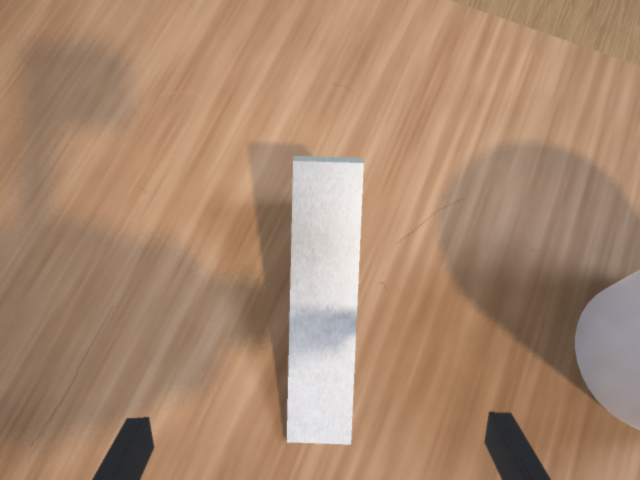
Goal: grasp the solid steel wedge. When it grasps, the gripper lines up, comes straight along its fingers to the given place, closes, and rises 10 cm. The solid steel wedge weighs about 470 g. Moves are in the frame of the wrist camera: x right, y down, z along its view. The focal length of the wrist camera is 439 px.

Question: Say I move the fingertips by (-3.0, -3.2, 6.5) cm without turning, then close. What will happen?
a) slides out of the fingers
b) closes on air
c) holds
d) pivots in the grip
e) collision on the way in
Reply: e
